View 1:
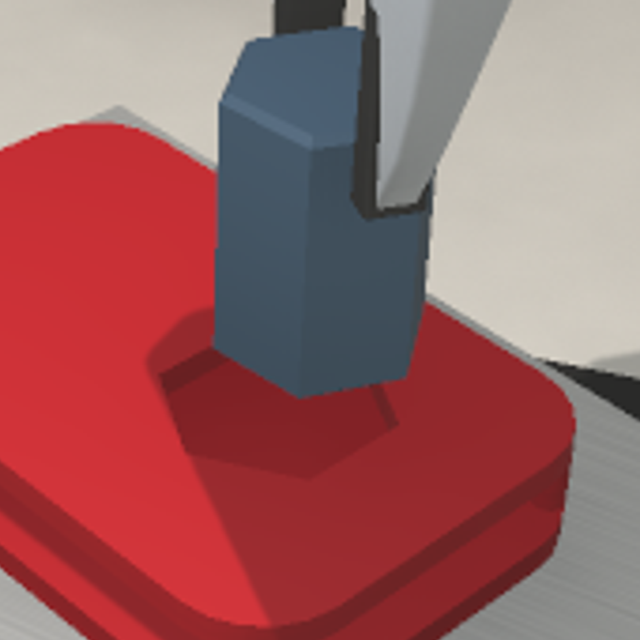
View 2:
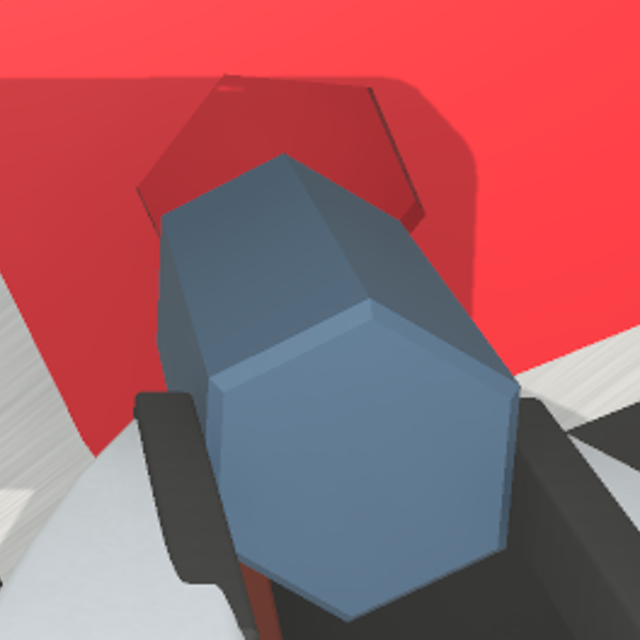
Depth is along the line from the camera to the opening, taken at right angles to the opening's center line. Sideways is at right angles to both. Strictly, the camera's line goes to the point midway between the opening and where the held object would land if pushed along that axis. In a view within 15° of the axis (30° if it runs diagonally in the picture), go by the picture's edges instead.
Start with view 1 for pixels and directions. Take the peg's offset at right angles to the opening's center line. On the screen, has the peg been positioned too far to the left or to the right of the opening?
It has been positioned too far to the right.
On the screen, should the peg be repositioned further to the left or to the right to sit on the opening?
It should be repositioned further to the left.
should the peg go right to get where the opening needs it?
no
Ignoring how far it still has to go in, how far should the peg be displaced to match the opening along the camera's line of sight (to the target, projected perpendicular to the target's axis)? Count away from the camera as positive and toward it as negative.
+1 mm
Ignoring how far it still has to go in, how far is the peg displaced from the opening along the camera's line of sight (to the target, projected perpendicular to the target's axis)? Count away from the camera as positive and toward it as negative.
-1 mm
